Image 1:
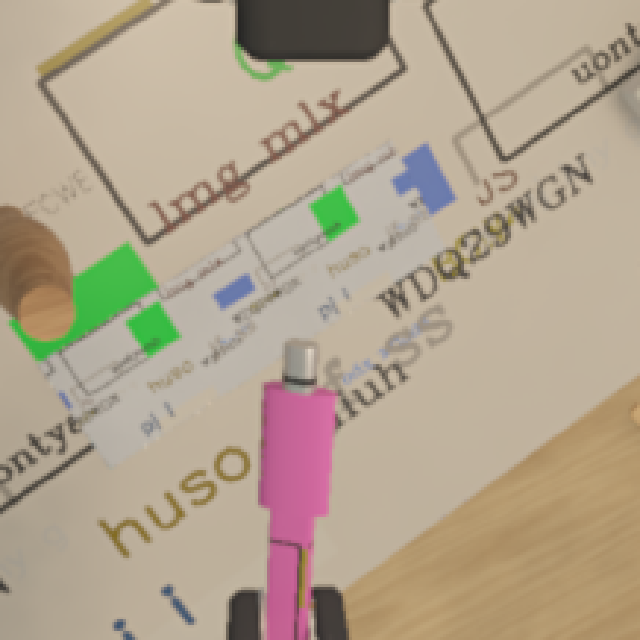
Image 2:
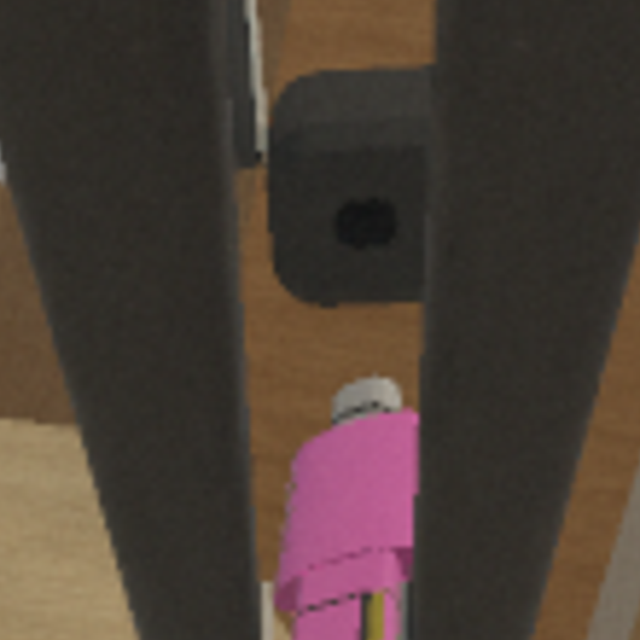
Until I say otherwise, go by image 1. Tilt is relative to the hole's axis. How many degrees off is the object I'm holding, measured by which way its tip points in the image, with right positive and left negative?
2°
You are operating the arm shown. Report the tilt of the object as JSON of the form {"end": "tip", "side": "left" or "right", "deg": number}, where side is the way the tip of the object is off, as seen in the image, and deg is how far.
{"end": "tip", "side": "right", "deg": 2}
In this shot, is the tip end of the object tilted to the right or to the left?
It's tilted to the right.
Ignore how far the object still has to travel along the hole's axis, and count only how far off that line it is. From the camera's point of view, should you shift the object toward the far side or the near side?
The far side
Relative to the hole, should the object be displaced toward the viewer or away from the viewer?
Away from the viewer
